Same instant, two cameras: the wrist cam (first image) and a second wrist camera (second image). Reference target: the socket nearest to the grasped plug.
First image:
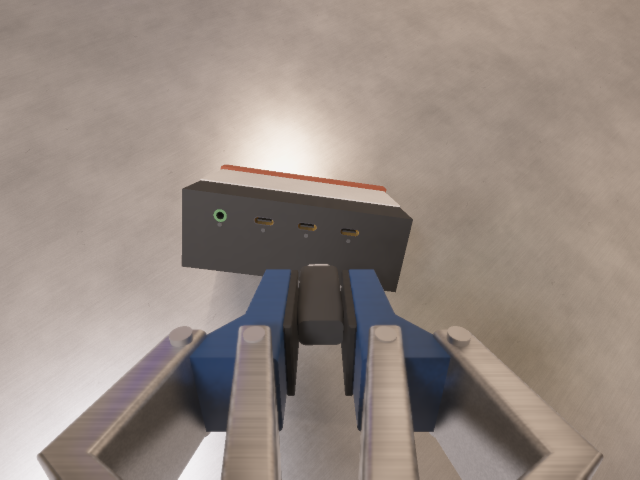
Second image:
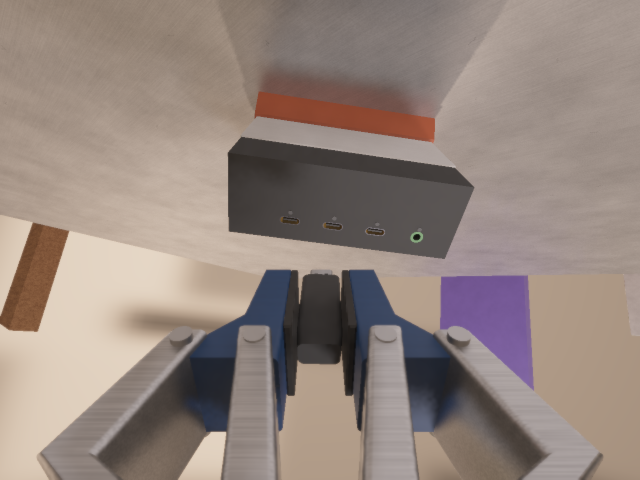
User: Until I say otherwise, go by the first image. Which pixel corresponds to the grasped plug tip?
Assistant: (318, 267)
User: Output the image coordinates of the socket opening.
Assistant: (307, 226)
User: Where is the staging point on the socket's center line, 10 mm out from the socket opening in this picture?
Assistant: (306, 233)
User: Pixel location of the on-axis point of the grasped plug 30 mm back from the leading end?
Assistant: (320, 314)
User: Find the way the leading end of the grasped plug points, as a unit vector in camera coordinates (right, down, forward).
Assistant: [-0.02, -0.37, 0.93]
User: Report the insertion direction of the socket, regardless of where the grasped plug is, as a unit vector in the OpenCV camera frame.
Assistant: [-0.02, -0.32, 0.95]
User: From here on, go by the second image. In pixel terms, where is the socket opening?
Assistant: (332, 226)
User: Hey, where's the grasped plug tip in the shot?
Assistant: (321, 272)
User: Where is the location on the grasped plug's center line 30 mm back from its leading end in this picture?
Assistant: (319, 331)
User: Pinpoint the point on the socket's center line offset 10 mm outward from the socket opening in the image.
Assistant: (333, 237)
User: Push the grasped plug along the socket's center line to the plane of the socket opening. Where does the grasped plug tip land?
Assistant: (322, 219)
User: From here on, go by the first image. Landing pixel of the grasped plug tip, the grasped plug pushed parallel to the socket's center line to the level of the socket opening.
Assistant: (317, 233)
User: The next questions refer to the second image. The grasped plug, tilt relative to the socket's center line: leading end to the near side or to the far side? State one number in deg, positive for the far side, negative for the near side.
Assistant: +3
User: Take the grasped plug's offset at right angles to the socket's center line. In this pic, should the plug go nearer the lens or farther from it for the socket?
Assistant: Farther
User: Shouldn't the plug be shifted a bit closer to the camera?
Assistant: No
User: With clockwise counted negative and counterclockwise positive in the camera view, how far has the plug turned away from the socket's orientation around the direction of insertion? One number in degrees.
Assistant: +8°
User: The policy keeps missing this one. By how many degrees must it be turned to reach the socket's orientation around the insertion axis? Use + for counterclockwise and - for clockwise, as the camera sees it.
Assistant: -8°
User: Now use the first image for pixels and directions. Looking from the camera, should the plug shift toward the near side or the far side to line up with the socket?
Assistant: Near side
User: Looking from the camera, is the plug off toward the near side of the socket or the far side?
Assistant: Far side
